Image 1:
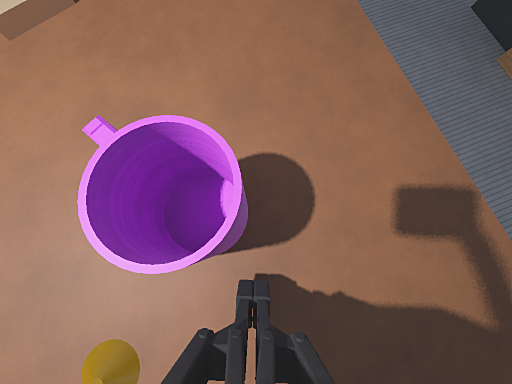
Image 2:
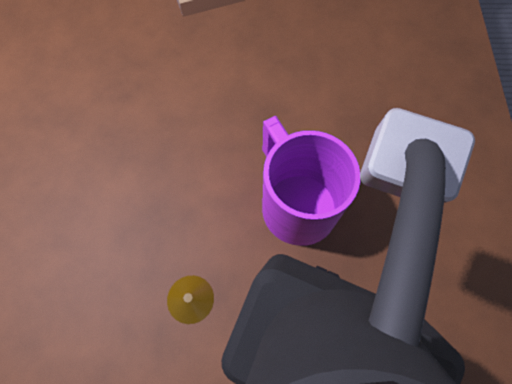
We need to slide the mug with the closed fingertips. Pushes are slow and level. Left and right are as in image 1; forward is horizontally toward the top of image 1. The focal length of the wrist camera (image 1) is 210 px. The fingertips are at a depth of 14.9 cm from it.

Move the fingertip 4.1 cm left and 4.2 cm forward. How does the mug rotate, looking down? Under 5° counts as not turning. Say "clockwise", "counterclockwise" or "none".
clockwise

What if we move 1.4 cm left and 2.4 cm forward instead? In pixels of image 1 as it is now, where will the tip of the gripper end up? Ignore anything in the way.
(233, 259)
